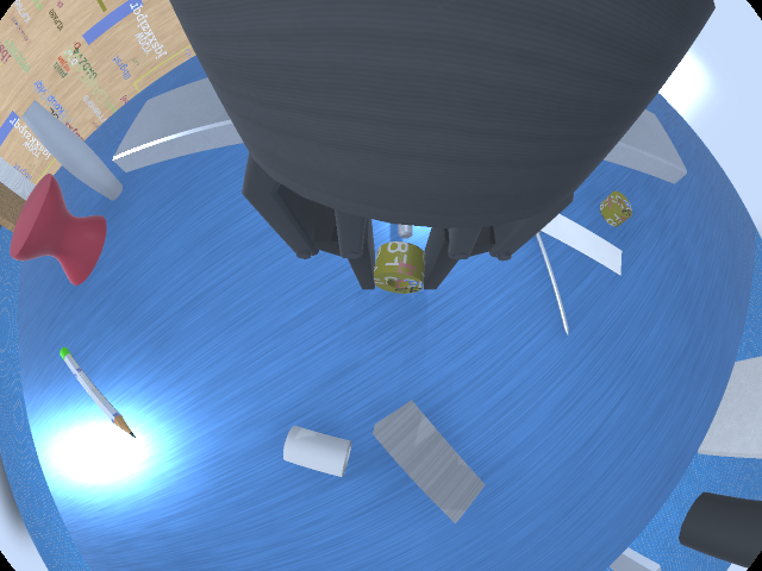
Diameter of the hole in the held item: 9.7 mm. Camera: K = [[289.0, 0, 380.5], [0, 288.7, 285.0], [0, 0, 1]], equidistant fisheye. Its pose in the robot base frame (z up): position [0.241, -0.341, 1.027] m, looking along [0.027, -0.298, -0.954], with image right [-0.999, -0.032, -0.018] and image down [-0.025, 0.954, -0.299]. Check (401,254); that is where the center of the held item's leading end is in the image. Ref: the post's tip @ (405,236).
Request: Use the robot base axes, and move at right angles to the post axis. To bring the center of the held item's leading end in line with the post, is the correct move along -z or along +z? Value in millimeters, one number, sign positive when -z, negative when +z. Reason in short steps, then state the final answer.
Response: Move right ≈ 1.7 mm, along [-1.00, 0.00, 0.05]
Move farther from the camera ≈ -1.3 mm, along [-0.05, 0.00, -1.00]
z: 1.7 × 0.05 + -1.3 × -1.0 = 1.4 mm
Answer: -1.4

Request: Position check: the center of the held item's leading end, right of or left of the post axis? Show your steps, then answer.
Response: Leading end at (401,254), post at (405,236)
Gap along the axis ≈ 8.5 mm
Pushed straight on, it lands at (401,237)
Its miss has a component of 3.7 px left
Scale that way ≈ 2.1 px/mm
Offset = 3.7 / 2.1 = 1.8 mm
Answer: left

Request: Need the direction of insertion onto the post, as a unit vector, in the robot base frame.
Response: [0.00, -1.00, 0.00]

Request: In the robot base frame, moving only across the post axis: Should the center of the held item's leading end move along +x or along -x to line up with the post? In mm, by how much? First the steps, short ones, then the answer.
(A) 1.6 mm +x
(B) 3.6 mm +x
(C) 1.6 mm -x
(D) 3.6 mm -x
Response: Move right ≈ 1.7 mm, along [-1.00, 0.00, 0.05]
Move farther from the camera ≈ -1.3 mm, along [-0.05, 0.00, -1.00]
x: 1.7 × -1.0 + -1.3 × -0.05 = -1.6 mm
Answer: C

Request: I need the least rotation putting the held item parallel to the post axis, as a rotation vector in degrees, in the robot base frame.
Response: [-6, 0, 6]

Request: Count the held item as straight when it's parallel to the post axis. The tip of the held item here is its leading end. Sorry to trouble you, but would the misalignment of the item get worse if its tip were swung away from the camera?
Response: Yes

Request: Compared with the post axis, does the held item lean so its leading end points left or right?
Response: right

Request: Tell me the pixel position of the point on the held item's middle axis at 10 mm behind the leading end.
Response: (399,273)

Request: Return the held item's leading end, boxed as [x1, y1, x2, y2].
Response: [377, 241, 426, 265]

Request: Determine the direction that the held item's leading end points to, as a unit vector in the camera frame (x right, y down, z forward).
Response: [0.14, -0.91, 0.38]

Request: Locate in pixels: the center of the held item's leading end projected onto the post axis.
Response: (405,253)
